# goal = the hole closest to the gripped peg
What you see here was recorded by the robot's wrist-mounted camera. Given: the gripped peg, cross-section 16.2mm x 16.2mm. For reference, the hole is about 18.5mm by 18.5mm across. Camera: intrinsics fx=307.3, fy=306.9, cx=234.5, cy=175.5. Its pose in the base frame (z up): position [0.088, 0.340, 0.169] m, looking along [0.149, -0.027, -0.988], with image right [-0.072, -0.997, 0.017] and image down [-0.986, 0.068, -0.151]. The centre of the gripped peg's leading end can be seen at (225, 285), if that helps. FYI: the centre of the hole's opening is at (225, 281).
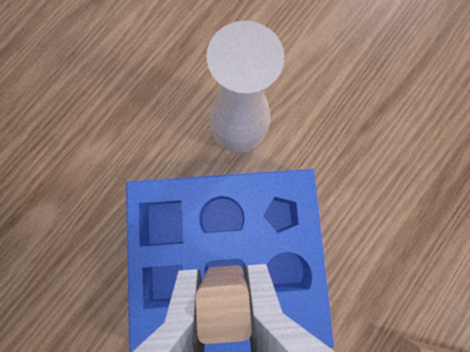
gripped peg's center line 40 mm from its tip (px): (223, 310)
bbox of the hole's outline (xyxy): [204, 259, 247, 304]
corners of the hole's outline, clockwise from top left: (204, 262), (244, 259), (247, 301), (206, 304)
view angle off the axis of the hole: 10 deg
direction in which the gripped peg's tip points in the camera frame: [-0.02, 0.15, 0.99]

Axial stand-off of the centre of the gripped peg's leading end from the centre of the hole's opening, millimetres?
Can't tell exactly from nearly end-on: about 0 to 7 mm. A look from the side would settle it.
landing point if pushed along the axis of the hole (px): (225, 283)
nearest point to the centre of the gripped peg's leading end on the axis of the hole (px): (225, 283)

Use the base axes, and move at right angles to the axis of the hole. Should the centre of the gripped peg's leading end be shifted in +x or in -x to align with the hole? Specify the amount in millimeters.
+x, 0.8 mm

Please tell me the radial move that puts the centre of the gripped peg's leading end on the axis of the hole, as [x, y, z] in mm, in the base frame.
[0.8, -0.2, 0.0]

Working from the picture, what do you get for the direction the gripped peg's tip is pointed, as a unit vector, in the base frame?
[0.00, 0.00, -1.00]

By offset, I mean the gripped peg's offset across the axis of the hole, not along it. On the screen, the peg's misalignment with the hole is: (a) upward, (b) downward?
(b) downward

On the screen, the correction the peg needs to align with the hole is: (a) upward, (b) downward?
(a) upward

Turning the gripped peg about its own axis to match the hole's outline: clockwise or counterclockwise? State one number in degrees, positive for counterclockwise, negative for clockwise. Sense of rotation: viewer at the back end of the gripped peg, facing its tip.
0
